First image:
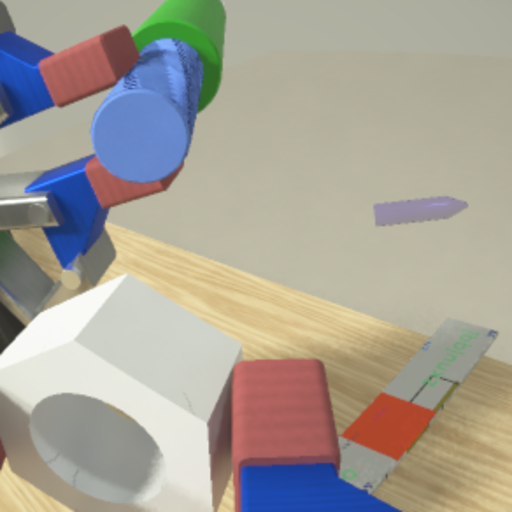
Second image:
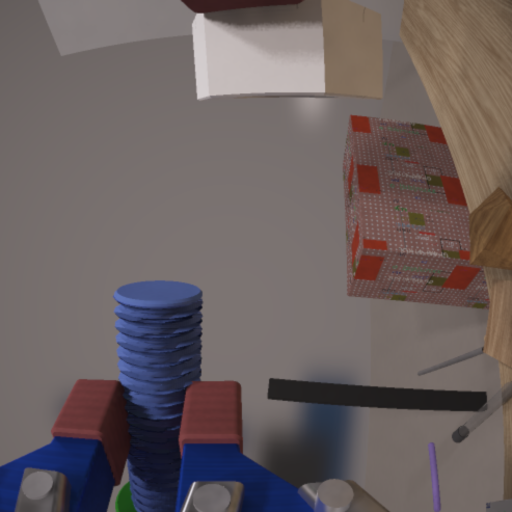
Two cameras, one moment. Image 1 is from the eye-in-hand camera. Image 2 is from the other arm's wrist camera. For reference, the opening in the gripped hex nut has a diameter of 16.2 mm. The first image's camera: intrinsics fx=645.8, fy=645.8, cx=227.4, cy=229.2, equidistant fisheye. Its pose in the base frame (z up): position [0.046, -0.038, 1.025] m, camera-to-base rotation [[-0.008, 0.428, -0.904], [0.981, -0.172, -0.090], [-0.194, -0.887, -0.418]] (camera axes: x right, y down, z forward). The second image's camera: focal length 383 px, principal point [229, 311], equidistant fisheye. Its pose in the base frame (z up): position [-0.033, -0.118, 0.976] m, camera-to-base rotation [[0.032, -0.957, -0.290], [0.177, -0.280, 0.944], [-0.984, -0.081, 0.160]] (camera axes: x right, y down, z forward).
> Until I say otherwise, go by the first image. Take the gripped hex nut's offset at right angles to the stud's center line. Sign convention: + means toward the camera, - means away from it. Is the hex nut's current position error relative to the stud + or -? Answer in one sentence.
The error is -.
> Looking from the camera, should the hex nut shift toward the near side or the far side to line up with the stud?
Near side
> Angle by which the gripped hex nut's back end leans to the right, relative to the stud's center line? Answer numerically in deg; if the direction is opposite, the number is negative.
-14
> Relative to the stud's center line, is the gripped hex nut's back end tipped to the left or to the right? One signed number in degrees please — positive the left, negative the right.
+14
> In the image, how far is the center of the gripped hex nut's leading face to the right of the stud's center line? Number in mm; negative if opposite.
+8.9
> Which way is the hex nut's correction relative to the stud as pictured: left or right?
Left
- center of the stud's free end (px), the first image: [139, 138]
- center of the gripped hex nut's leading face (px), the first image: [141, 377]
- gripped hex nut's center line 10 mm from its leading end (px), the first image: [108, 430]
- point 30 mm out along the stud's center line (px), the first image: [104, 221]
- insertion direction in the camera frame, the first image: [0.01, -0.44, 0.90]
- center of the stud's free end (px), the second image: [158, 289]
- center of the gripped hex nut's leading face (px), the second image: [285, 96]
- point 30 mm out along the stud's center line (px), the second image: [162, 113]
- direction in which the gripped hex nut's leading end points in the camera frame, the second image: [0.06, 0.86, 0.51]
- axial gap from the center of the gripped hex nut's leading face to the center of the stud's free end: 32.7 mm
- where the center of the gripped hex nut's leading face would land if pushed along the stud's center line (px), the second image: [274, 300]
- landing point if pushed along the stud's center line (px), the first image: [165, 252]
